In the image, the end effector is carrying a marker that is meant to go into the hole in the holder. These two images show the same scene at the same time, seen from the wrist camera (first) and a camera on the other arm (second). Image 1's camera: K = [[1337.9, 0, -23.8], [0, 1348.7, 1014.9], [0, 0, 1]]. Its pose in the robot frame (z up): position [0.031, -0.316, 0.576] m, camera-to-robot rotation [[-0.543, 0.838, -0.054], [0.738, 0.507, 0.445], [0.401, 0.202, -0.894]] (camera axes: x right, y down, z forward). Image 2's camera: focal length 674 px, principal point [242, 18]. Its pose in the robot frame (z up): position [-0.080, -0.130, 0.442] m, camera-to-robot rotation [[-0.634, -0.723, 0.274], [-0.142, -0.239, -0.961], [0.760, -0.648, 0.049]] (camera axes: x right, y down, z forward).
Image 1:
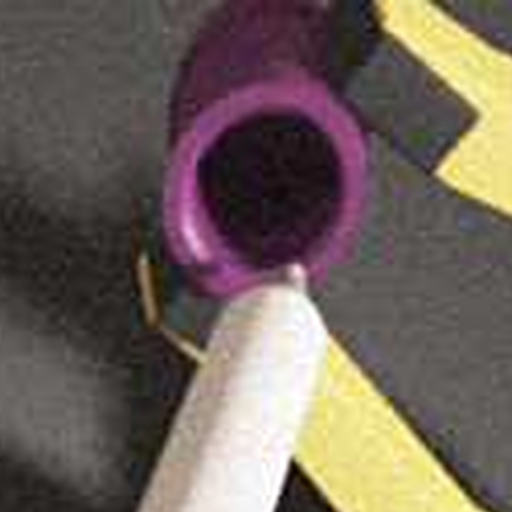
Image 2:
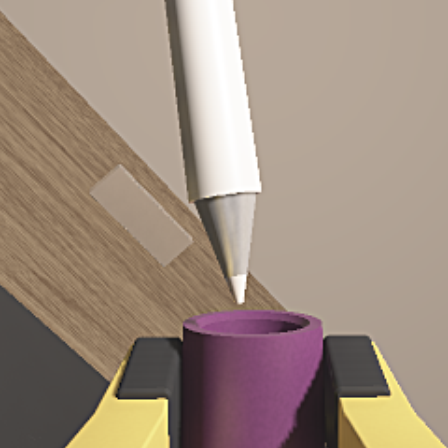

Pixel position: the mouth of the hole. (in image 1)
[261, 198]
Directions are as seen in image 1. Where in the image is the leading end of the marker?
[294, 269]
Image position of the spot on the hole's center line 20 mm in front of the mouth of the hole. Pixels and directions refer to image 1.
[256, 265]
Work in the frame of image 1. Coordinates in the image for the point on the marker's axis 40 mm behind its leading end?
[231, 441]
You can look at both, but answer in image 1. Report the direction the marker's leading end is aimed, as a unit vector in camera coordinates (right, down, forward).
[0.31, -0.79, 0.53]
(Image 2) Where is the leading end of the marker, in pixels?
[239, 303]
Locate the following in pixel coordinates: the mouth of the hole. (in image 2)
[252, 322]
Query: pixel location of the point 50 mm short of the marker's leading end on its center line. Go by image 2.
[202, 34]
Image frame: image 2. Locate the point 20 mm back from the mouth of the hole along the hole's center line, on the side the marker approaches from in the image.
[251, 209]
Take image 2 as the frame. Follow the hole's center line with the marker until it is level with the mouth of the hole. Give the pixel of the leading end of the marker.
[239, 331]
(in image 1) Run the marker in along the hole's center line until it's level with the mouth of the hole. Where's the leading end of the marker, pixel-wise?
[295, 254]
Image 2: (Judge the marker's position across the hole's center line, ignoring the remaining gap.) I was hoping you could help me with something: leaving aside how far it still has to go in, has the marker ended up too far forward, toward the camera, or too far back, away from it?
forward
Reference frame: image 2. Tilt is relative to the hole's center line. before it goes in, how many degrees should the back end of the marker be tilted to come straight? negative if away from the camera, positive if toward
+5°
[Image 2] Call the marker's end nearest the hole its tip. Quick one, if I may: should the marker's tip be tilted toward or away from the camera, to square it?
Away
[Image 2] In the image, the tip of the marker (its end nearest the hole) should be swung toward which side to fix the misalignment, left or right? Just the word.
left
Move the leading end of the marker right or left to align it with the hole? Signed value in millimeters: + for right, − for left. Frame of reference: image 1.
-4.8
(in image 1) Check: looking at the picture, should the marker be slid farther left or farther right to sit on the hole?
Farther left
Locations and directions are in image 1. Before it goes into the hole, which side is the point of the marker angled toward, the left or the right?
It's angled toward the right.
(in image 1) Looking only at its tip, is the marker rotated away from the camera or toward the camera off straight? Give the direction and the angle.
Toward the camera, 3°
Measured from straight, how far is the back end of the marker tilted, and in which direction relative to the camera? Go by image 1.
3°, away from the camera
